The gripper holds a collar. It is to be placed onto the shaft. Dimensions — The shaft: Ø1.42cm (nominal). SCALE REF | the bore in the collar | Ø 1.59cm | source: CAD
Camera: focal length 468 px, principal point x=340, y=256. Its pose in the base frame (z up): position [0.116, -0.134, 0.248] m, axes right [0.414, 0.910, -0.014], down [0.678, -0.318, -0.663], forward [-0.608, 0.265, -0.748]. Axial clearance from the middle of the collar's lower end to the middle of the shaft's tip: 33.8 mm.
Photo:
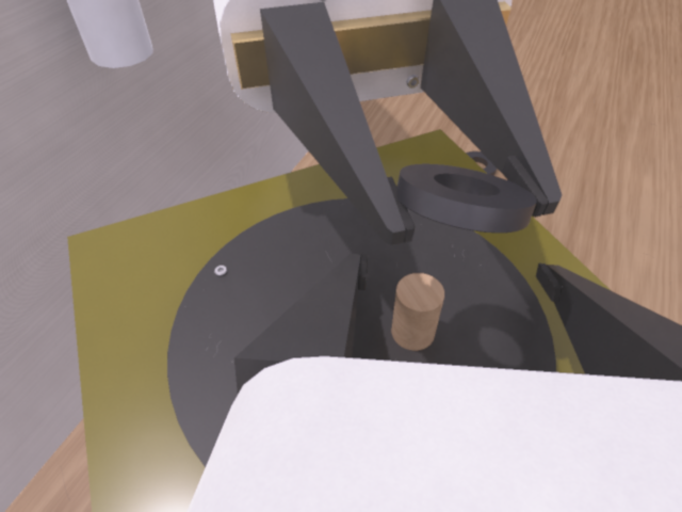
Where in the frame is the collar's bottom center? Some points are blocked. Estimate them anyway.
x=460, y=206
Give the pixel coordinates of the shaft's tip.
x=420, y=291
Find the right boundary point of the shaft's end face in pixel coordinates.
x=444, y=297
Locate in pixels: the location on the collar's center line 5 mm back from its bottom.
x=465, y=186
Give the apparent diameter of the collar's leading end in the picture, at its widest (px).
137
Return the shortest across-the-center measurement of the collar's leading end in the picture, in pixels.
39
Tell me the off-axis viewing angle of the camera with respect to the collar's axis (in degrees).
73.2
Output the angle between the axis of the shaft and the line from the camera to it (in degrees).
38.0
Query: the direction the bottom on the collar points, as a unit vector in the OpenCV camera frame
[-0.14, 0.89, 0.43]
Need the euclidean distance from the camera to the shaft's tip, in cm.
14.1 cm
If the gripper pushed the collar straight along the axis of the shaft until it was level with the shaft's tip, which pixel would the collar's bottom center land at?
x=440, y=290
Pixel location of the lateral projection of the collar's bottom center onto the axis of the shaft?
x=436, y=207
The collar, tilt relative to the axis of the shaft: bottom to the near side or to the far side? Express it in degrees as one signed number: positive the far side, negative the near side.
-24.2
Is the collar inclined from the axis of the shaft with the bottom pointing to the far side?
no
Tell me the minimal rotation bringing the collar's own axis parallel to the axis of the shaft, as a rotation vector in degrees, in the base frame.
[18, 17, 0]
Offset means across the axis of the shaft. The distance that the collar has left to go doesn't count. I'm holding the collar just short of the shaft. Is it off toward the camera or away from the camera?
It's off away from the camera.
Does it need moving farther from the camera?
No.
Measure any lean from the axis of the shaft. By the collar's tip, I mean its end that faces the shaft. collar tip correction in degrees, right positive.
2.4
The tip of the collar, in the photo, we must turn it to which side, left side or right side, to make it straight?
right
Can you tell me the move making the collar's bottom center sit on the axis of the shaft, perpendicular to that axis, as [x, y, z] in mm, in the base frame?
[-2.2, -5.6, 0.0]
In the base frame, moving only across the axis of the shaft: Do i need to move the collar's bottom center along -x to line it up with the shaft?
yes
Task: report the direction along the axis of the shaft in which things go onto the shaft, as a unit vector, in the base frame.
[0.00, 0.00, -1.00]
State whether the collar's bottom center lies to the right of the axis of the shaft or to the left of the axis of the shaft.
right
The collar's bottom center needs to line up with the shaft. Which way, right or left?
left
